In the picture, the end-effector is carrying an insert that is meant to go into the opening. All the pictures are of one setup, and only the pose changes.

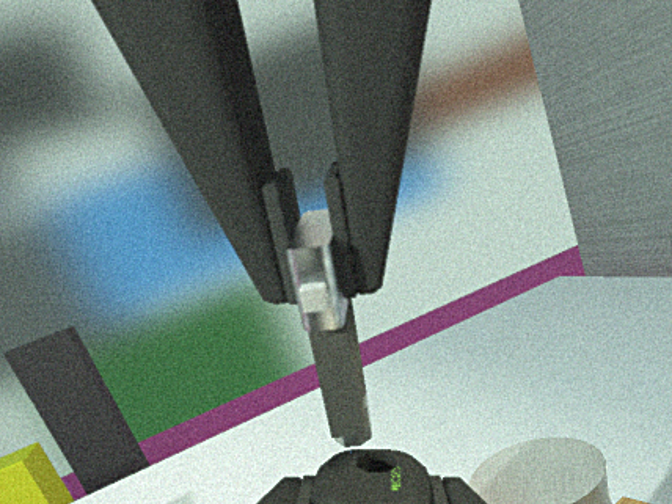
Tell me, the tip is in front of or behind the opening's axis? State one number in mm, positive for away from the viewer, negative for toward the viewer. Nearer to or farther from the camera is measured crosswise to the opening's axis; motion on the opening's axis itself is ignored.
6.0
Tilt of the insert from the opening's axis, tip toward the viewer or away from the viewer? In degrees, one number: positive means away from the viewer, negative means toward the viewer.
10
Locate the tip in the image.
(354, 435)
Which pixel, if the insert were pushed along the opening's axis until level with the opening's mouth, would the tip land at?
(354, 448)

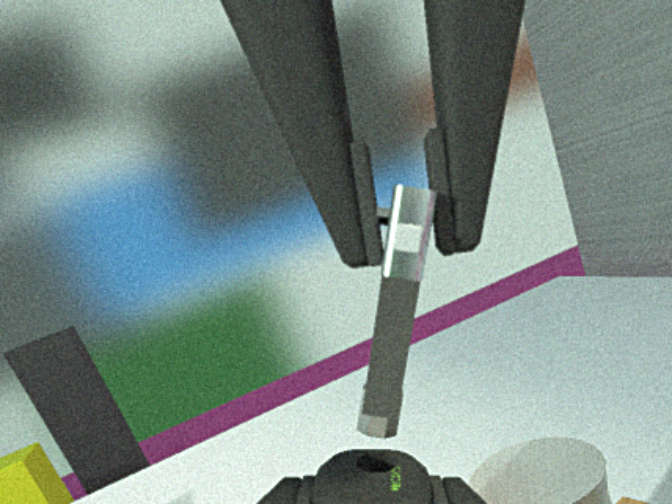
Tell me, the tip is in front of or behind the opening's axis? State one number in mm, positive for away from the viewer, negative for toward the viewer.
-1.5
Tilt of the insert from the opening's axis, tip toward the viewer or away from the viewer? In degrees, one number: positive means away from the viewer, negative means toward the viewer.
-5
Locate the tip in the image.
(376, 430)
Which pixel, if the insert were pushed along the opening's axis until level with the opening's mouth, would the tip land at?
(376, 466)

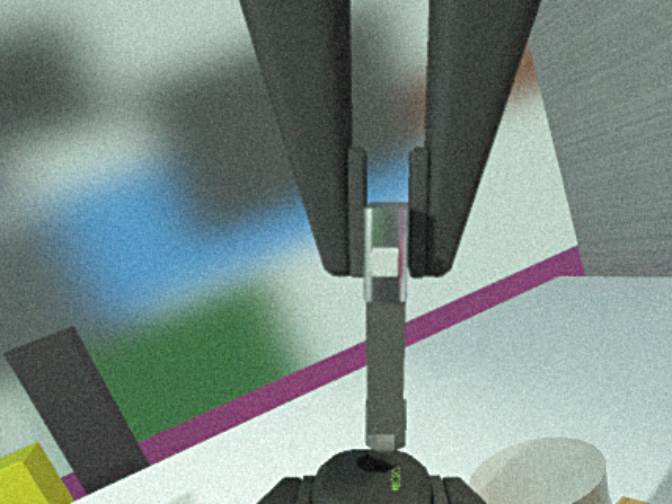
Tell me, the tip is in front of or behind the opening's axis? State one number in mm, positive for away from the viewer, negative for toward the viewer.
-1.7
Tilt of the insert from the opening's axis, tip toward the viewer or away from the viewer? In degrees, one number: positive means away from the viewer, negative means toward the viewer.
0
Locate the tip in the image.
(385, 442)
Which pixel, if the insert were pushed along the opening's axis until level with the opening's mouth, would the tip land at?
(385, 467)

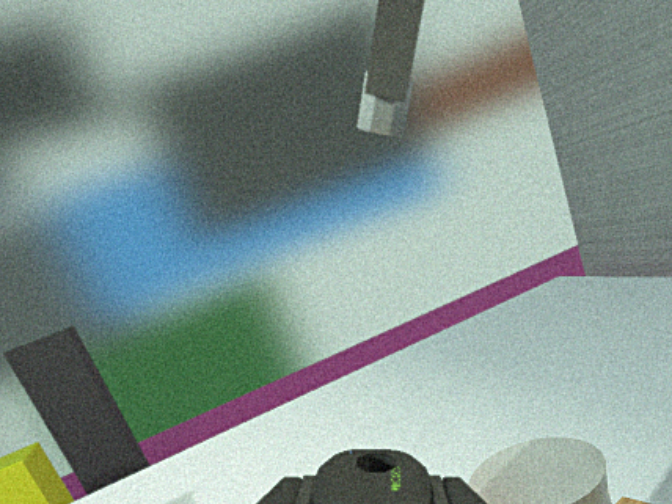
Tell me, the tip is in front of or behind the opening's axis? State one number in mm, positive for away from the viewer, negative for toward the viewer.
3.4
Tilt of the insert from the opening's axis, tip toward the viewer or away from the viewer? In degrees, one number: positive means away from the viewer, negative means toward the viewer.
6
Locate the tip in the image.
(380, 133)
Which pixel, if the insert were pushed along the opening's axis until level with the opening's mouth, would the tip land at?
(379, 453)

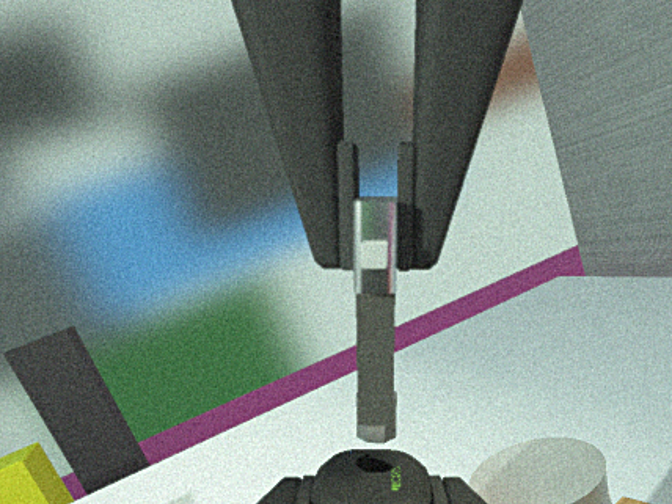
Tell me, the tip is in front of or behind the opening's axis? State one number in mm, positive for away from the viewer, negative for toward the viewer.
0.0
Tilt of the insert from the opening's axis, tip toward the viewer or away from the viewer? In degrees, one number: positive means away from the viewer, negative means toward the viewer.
0
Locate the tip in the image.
(376, 434)
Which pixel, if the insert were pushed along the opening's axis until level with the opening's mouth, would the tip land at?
(376, 462)

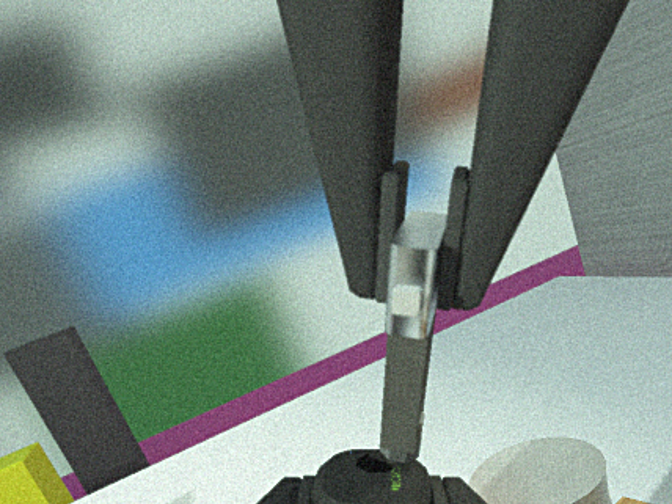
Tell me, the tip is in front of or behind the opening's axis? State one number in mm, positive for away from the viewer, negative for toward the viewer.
-0.2
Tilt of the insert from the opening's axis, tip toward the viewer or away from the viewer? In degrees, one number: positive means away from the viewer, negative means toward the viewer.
9
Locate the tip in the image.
(400, 450)
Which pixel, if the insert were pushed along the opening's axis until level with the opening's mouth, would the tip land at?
(400, 463)

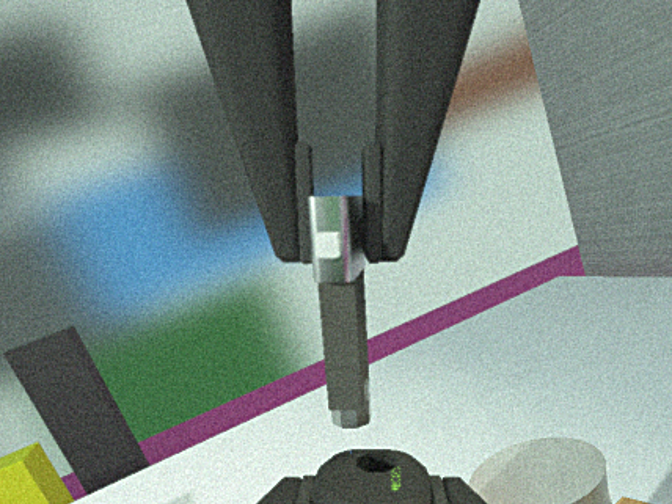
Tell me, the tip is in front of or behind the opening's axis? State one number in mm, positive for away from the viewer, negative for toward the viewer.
5.6
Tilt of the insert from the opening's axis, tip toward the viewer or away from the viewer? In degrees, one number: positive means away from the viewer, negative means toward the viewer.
-2
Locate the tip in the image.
(352, 421)
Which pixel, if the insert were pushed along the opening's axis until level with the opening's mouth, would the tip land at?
(352, 448)
